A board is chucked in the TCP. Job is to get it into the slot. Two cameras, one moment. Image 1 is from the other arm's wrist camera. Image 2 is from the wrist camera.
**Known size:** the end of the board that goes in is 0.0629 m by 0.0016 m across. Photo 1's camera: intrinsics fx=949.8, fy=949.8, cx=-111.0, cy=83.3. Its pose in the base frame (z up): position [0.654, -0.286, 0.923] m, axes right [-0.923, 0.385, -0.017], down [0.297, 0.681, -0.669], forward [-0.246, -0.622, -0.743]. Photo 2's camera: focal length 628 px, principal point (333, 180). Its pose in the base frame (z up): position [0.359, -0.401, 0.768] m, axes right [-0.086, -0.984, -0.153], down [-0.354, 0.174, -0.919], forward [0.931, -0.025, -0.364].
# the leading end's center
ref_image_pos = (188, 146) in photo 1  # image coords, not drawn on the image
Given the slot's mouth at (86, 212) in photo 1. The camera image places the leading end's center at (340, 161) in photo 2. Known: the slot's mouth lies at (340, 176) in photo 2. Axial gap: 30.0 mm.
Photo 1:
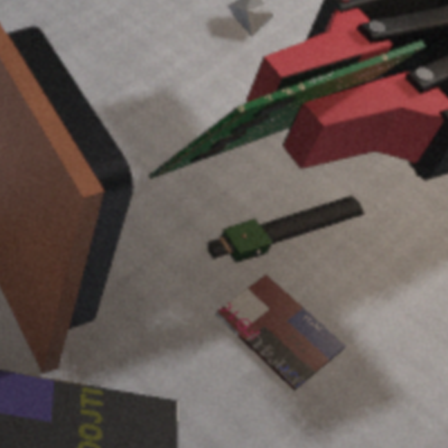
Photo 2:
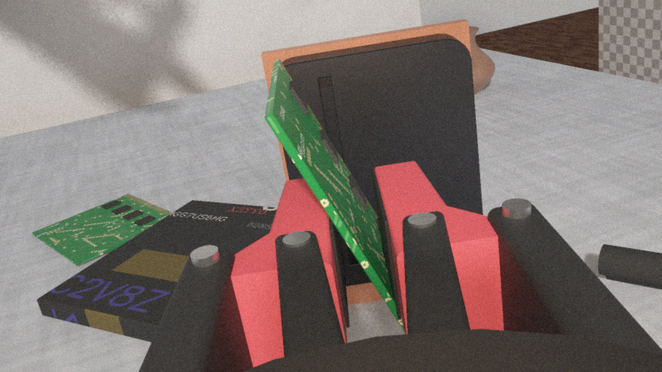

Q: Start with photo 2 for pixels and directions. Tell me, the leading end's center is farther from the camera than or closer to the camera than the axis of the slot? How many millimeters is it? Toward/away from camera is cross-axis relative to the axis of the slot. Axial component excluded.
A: Closer, 16 mm

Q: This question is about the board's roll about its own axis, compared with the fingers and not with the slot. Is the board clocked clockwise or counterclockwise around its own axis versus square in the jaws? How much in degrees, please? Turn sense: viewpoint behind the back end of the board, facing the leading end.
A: Counterclockwise, 22°

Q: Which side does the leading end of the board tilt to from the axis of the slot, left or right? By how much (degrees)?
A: Left, 2°

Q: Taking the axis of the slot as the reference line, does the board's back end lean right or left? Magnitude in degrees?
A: Right, 2°

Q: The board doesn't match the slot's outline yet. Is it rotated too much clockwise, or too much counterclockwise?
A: It's rotated too much counterclockwise.

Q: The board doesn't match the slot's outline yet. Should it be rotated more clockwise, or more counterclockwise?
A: It should be rotated more clockwise.

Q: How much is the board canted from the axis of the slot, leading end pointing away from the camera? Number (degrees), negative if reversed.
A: 1

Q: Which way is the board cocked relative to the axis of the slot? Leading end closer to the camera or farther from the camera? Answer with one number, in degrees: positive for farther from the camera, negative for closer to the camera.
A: 1

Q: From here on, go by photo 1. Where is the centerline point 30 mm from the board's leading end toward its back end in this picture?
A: (278, 114)

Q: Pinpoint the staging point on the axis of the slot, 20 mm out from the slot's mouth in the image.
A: (148, 193)

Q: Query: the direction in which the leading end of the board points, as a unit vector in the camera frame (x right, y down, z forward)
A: [-0.93, 0.30, -0.22]

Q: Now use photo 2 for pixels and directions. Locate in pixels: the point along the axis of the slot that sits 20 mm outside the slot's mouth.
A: (343, 201)

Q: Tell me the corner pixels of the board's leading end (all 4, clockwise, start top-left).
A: (276, 65), (281, 62), (396, 247), (391, 249)

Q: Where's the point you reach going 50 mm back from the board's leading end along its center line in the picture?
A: (358, 242)

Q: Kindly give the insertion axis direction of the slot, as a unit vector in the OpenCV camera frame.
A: [-0.03, -0.36, 0.93]

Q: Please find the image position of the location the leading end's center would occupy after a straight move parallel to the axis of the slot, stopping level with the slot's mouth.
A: (336, 129)

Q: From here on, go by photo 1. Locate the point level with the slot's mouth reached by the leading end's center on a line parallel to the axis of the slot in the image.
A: (92, 176)
